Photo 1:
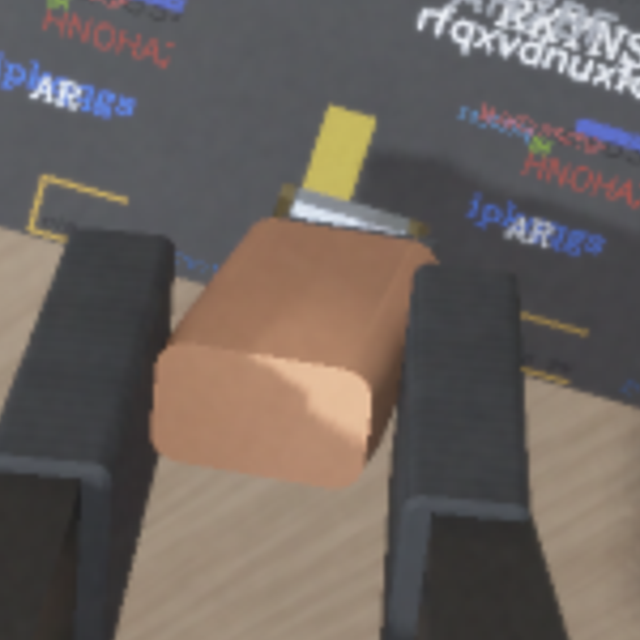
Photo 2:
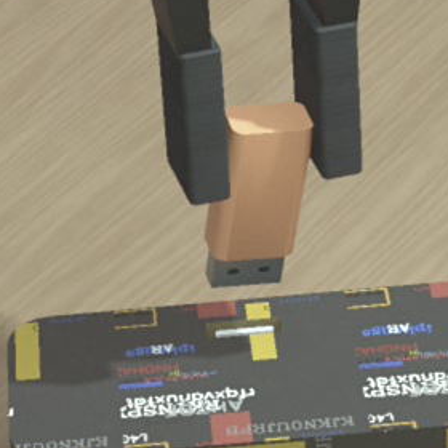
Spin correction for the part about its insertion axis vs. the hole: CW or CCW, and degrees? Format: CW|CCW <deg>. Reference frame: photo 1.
CW 11

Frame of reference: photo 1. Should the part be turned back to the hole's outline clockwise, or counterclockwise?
clockwise

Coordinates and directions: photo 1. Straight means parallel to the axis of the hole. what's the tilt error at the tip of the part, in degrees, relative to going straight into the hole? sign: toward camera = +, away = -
-8°

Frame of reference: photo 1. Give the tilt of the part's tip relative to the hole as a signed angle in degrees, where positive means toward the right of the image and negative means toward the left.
+9°

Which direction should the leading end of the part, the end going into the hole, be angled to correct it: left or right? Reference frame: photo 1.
left

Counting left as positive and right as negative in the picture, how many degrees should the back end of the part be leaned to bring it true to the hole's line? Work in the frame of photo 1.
-9°

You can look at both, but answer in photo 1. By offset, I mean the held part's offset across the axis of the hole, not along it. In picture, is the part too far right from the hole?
Yes

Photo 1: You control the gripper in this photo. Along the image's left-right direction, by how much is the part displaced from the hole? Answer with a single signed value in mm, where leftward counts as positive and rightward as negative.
-1 mm

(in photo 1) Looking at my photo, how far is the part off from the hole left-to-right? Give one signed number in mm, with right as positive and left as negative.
+1 mm

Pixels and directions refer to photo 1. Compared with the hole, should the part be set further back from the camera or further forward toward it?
Further back

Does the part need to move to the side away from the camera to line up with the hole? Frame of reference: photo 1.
Yes

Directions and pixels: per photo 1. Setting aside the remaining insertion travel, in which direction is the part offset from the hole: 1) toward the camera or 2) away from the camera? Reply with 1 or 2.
1
